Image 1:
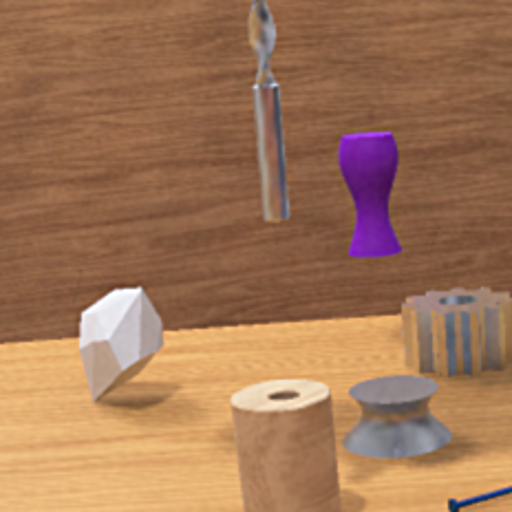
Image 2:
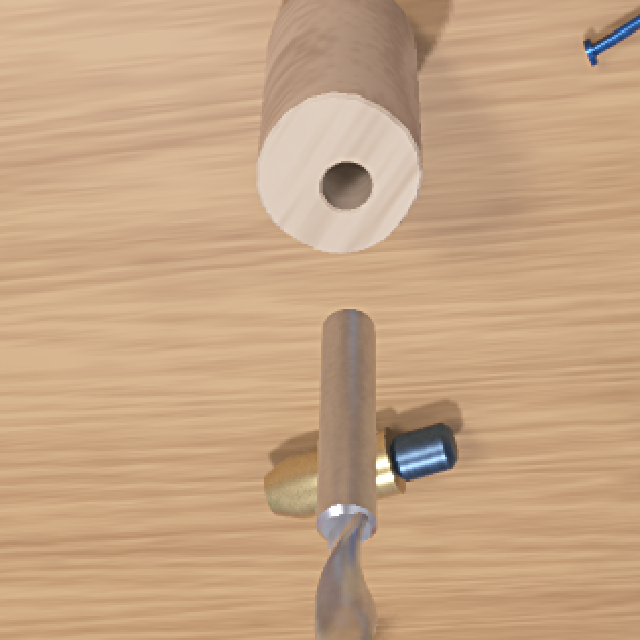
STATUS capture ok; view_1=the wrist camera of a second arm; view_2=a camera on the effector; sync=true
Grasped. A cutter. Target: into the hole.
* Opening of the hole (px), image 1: (284, 395)
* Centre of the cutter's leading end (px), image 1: (276, 220)
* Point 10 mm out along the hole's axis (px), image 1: (280, 356)
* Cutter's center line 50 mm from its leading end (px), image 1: (260, 14)
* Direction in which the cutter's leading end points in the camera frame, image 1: [0.06, 0.96, 0.28]
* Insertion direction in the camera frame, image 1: [0.06, 0.96, 0.28]
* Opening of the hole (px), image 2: (346, 187)
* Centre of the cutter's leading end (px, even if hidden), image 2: (348, 328)
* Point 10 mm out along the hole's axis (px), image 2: (346, 228)
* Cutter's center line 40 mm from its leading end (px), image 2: (346, 580)
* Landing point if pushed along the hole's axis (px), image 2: (350, 135)
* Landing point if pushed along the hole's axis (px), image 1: (291, 385)
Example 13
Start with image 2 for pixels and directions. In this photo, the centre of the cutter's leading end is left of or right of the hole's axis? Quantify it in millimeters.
Right, 0.4 mm
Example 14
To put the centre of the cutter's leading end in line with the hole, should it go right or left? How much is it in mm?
Left, 0.4 mm
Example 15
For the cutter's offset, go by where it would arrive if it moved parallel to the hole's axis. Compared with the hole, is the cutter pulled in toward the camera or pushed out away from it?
Pulled in
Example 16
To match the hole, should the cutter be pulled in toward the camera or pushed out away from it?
Pushed out
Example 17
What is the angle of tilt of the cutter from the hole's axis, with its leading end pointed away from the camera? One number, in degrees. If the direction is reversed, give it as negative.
0.3
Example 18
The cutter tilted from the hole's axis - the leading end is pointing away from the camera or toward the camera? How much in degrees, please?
Away, 0.3 degrees
